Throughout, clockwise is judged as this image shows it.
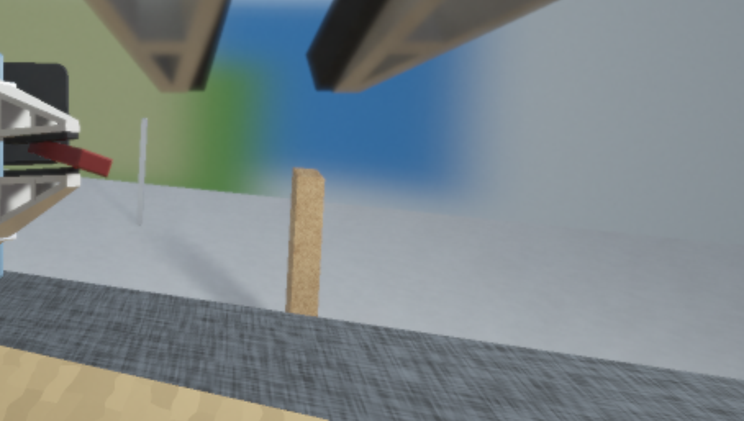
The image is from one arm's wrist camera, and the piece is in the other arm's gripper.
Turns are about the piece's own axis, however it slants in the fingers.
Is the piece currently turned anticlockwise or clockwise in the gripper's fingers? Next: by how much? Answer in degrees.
18.4 degrees clockwise

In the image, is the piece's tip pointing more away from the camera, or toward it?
toward

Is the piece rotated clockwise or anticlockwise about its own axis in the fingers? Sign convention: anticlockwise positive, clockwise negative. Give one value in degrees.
-18.4
